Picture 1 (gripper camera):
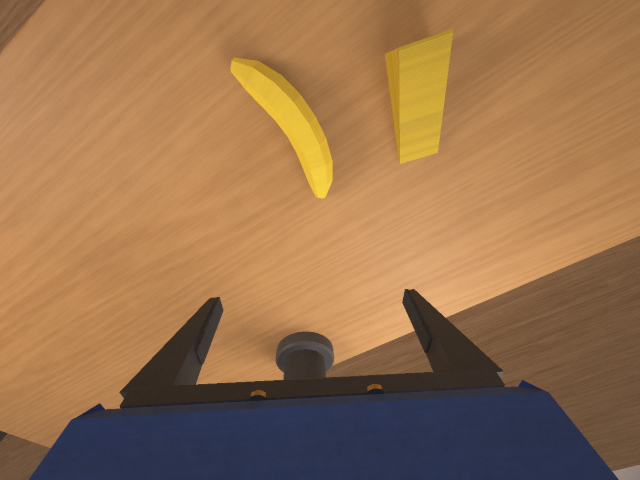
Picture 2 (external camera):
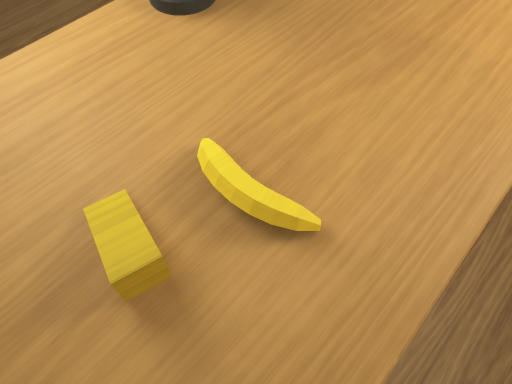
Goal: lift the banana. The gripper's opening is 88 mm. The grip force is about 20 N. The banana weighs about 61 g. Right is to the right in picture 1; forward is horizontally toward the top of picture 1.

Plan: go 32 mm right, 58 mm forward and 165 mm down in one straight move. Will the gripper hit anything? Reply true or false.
true
